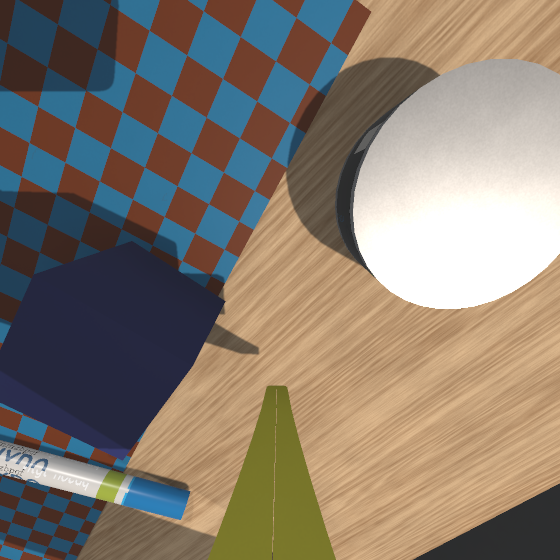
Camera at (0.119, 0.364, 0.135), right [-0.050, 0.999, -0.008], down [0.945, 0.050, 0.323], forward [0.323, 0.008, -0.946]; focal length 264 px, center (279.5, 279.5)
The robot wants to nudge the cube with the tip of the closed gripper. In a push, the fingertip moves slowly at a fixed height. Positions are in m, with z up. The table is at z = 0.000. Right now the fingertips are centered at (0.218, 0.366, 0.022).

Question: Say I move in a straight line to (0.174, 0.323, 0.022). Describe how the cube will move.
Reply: It slides, and turns counterclockwise by about 25° (seen from above).

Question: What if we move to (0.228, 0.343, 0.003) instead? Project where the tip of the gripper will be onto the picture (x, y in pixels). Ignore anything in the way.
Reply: (238, 378)

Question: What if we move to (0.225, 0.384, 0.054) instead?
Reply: (317, 458)

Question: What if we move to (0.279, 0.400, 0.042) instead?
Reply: (335, 514)

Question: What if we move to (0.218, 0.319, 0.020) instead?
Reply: (189, 383)

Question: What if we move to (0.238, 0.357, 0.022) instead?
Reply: (258, 418)

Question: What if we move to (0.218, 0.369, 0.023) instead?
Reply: (282, 391)

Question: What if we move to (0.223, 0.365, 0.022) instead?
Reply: (274, 396)
